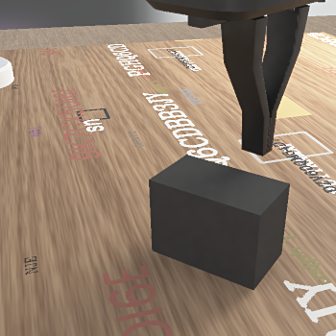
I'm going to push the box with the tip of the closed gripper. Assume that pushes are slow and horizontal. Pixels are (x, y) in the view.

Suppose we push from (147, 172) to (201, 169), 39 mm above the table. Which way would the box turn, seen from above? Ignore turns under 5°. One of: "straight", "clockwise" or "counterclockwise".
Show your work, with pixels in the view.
In the view, it goes mostly right.
The center of mass is at (218, 218). Projected to the push's height, it's at (218, 198).
The push's line passes above the center of mass.
Pushing right, above the center of mass, turns it clockwise.
Answer: clockwise
